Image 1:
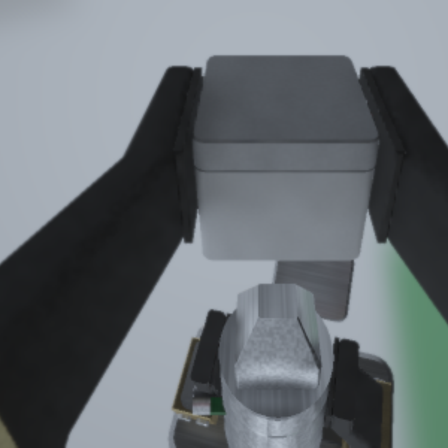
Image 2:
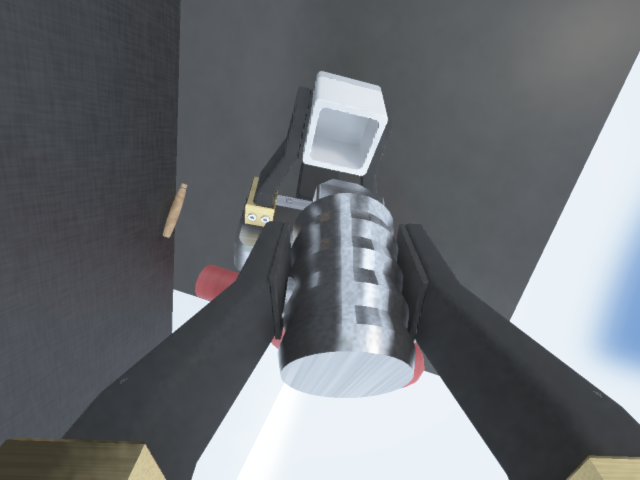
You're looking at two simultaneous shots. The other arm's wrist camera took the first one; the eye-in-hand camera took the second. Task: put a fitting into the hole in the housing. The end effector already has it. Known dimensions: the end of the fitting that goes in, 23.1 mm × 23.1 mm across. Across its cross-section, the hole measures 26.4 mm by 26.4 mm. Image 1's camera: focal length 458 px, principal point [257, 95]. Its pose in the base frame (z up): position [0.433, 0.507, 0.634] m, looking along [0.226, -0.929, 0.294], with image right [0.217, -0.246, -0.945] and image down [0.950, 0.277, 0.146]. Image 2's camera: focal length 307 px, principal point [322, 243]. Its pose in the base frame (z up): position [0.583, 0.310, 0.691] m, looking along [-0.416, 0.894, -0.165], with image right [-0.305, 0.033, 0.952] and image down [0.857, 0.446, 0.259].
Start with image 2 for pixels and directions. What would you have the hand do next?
It's lined up and straight, so guide it straight in.

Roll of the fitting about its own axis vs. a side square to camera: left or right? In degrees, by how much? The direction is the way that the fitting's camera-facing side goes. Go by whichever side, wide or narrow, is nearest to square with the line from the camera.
17° right

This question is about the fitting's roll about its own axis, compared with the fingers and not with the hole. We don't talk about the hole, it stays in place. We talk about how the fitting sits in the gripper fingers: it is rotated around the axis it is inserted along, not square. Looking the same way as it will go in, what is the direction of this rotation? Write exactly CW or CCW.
CW

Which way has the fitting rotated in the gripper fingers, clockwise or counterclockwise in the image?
Clockwise

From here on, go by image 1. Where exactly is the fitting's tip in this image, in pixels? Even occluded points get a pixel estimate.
[277, 300]

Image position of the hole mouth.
[278, 203]

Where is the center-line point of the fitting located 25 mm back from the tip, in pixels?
[275, 352]

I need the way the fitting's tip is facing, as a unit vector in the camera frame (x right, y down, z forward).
[0.00, -0.85, -0.52]

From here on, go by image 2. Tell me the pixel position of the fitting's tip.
[341, 192]

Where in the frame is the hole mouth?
[342, 141]

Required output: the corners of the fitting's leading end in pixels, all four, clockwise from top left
[332, 178], [358, 184], [350, 204], [325, 199]

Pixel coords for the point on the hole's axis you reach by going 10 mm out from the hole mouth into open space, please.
[342, 153]

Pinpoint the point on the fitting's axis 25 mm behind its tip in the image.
[342, 240]

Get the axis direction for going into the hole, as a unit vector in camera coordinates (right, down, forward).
[0.03, -0.75, 0.66]

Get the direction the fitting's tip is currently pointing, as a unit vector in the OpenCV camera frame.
[0.03, -0.76, 0.65]

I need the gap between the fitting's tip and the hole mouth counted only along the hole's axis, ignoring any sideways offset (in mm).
34.8

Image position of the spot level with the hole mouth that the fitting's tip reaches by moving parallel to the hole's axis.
[340, 143]

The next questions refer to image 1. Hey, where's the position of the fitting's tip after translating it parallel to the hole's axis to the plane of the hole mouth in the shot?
[281, 206]
